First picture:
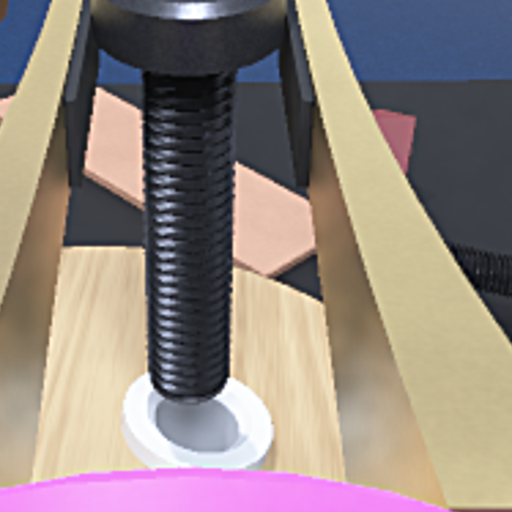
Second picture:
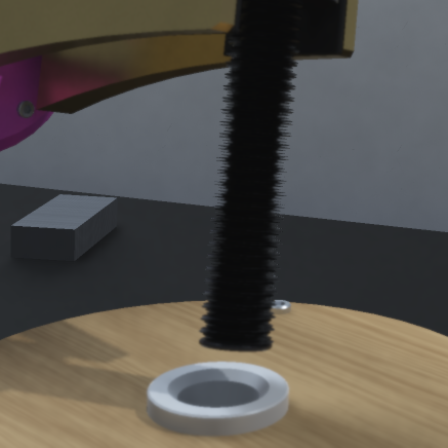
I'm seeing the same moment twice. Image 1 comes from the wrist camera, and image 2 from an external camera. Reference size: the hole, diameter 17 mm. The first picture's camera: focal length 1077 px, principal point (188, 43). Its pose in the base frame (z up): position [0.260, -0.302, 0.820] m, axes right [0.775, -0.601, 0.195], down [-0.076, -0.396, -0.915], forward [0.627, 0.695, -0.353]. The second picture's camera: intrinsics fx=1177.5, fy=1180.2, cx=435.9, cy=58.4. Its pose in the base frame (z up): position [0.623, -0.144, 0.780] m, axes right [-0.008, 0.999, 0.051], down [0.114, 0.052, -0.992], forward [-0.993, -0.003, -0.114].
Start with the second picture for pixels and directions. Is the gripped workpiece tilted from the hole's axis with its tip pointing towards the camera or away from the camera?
Towards

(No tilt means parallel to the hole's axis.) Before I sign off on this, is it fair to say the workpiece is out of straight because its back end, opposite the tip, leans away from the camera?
Yes

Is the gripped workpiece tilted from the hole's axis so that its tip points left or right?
Left

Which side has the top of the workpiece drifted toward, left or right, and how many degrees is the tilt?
Right, 4°

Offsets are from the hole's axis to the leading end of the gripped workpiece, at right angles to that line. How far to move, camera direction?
2 mm toward the camera.

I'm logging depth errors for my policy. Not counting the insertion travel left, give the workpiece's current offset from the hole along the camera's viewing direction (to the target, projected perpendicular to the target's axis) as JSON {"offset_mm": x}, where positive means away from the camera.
{"offset_mm": 2}

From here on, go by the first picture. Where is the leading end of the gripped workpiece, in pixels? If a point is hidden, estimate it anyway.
(188, 375)

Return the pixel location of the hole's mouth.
(199, 414)

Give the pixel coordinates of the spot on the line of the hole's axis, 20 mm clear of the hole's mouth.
(220, 328)

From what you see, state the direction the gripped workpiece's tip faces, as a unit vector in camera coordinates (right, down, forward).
[0.00, 0.88, 0.47]

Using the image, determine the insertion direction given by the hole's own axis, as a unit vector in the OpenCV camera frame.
[-0.20, 0.92, 0.35]

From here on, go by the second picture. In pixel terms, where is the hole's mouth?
(218, 387)

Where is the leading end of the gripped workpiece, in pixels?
(235, 346)

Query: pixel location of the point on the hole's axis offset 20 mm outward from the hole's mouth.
(221, 294)

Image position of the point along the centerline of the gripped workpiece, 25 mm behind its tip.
(246, 226)

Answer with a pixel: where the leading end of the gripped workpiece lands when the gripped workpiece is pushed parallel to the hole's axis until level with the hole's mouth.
(234, 383)

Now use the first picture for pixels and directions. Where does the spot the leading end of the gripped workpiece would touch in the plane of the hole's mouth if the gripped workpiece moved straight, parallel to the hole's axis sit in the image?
(180, 408)
